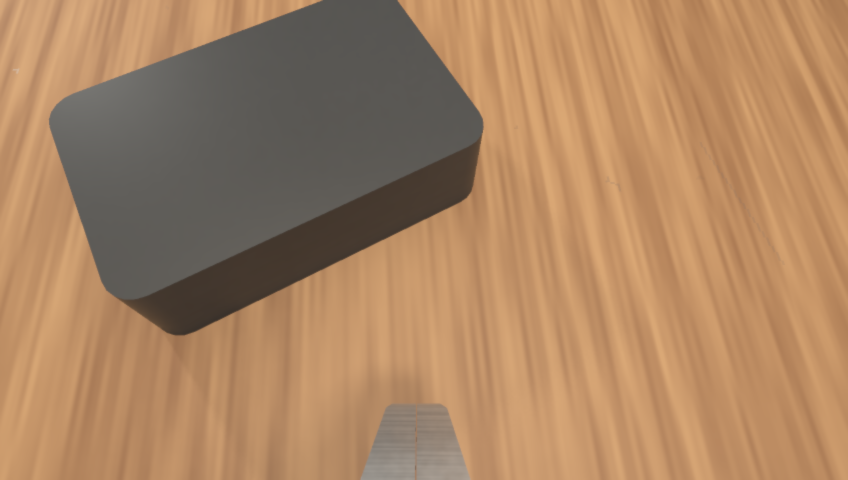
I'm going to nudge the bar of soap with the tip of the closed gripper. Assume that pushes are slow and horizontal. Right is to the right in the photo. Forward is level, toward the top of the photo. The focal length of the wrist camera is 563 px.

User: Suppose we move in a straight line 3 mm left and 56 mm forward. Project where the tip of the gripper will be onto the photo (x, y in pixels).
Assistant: (406, 159)

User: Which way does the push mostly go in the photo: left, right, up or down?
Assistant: up

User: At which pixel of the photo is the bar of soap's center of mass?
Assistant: (279, 151)

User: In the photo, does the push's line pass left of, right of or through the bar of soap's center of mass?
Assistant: Right of it

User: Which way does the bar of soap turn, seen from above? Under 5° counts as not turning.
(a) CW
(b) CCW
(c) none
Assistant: b
